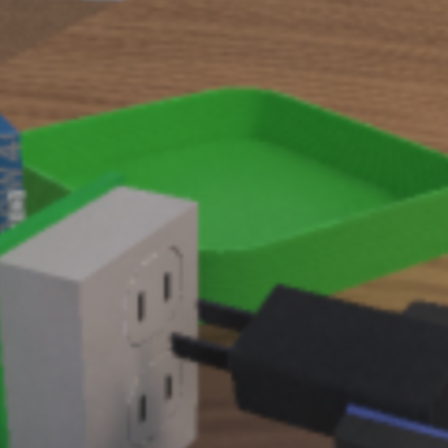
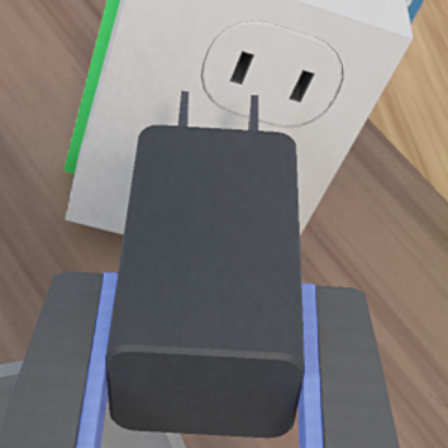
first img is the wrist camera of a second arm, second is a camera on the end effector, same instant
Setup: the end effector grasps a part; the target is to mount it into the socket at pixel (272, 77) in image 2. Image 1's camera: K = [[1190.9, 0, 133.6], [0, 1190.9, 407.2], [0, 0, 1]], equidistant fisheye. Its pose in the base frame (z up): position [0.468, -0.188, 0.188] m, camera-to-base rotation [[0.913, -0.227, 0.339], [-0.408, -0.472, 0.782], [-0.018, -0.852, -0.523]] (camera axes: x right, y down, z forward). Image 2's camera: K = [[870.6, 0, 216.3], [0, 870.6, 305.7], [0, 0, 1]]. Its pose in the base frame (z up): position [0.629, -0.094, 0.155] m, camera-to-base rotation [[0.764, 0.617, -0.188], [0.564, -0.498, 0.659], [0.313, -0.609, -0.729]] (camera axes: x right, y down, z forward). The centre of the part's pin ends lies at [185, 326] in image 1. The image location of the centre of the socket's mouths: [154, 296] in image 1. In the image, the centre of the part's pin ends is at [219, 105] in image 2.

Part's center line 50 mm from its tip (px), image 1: [386, 381]
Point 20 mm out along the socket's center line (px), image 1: [227, 315]
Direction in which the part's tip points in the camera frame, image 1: [-0.85, -0.26, 0.45]
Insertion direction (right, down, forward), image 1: [-0.85, -0.26, 0.45]
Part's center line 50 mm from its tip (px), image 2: [208, 312]
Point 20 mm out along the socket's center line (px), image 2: [272, 141]
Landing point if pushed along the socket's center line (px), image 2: [221, 60]
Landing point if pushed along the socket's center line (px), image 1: [131, 312]
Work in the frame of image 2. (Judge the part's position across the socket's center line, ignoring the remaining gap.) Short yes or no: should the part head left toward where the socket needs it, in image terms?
No
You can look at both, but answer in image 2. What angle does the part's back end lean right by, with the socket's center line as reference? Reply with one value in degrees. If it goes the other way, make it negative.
0.0
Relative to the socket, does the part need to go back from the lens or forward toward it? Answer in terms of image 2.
Back from the lens, 3.7 mm.
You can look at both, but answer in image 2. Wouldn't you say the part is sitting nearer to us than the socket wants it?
Yes
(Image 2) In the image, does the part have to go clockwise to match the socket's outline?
Yes.
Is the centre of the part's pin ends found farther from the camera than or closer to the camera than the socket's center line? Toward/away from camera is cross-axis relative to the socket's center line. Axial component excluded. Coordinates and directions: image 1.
Closer
